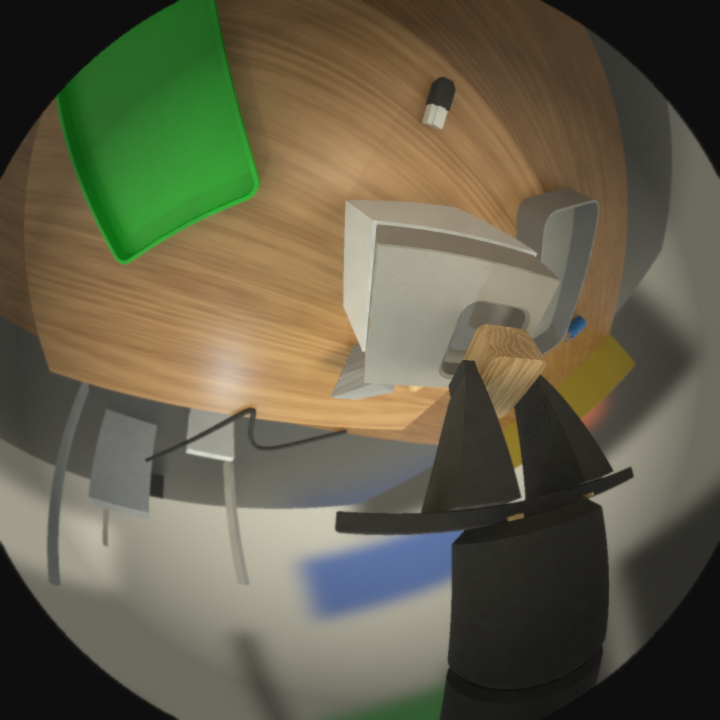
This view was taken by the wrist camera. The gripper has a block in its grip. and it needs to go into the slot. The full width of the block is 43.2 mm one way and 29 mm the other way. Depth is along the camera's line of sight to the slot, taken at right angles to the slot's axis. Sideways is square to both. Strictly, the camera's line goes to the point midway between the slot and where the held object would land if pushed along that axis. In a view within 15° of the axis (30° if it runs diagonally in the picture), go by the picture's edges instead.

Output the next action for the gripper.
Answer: It's lined up and straight, so push it straight in.
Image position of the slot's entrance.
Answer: (483, 347)
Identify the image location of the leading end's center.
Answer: (488, 359)
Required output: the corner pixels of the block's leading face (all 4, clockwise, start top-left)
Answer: (479, 323), (529, 330), (494, 387), (450, 385)
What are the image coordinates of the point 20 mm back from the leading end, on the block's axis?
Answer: (501, 392)
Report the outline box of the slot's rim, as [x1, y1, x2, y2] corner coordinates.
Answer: [438, 302, 531, 379]
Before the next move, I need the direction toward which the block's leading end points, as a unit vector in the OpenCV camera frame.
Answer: [0.05, -0.72, 0.69]
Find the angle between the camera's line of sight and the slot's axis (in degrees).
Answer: 48.4°
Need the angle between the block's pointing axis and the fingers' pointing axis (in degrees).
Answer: 2.7°
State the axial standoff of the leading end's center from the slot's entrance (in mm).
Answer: 8.9 mm
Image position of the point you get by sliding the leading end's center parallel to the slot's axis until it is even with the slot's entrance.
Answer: (483, 347)
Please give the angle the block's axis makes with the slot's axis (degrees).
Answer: 0.0°
